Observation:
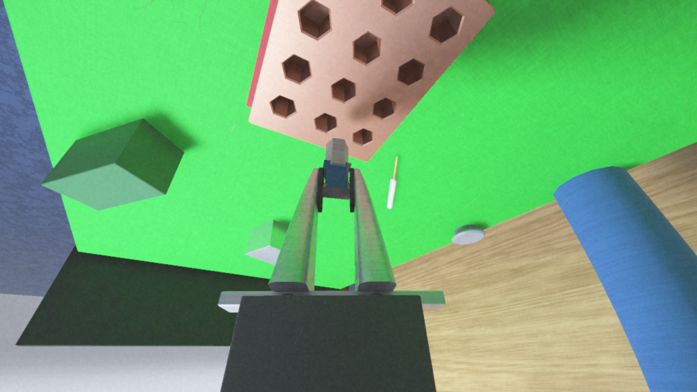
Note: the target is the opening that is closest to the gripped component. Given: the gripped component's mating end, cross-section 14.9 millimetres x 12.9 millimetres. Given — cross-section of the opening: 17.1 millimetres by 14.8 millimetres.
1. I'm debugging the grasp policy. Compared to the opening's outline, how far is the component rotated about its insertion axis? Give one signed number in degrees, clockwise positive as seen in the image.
-17°
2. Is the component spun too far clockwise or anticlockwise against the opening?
anticlockwise
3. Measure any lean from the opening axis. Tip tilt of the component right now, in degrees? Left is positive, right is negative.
-2°
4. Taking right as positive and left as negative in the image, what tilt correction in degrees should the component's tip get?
-2°
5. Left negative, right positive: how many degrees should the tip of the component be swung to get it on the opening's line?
-2°
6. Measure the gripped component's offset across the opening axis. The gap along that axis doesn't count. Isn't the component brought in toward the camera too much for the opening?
Yes
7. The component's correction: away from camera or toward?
Away from the camera.
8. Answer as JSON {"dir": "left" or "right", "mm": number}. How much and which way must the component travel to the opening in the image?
{"dir": "left", "mm": 8}
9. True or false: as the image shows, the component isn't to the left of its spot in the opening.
True
